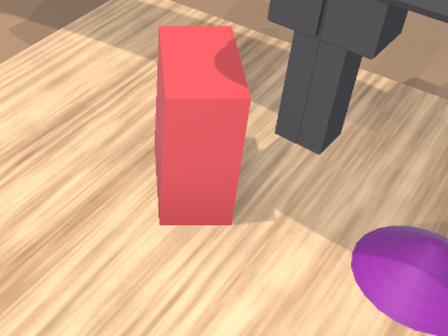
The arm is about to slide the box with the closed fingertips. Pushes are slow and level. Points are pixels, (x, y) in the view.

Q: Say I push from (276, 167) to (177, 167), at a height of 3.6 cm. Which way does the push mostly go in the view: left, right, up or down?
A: left

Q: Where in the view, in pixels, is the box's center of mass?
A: (195, 125)

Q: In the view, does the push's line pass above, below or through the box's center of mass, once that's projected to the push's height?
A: Below it

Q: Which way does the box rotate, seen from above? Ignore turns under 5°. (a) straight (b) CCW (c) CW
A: c
